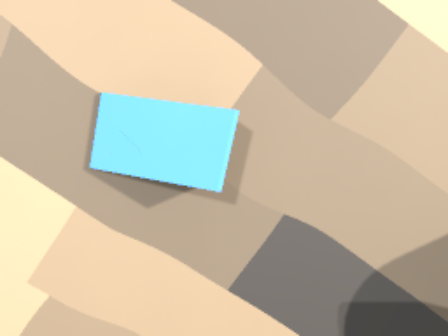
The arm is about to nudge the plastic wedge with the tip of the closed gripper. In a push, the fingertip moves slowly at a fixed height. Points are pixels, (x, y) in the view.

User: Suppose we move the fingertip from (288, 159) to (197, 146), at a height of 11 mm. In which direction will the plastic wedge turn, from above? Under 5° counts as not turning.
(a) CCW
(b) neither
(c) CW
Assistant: b
